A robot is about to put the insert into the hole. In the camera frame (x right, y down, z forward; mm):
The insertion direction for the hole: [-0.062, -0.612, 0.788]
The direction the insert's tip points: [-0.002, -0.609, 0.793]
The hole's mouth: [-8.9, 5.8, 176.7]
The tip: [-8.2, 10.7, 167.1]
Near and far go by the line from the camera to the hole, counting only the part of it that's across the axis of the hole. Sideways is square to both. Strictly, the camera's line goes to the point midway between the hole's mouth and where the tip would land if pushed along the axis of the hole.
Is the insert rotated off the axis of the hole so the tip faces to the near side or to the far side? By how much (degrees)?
0 degrees

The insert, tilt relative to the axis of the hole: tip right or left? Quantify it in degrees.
Right, 3 degrees

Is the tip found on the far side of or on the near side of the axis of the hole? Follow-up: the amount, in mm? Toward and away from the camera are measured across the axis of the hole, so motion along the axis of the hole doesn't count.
Near side, 2.0 mm
